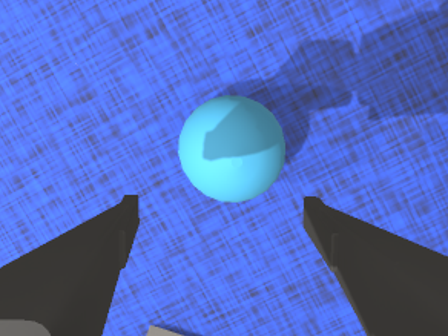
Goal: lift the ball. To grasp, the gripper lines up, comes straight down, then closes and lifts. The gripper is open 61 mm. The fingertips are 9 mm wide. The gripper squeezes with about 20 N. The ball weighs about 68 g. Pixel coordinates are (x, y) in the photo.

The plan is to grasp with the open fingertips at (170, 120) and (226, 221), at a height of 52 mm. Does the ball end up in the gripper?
No.
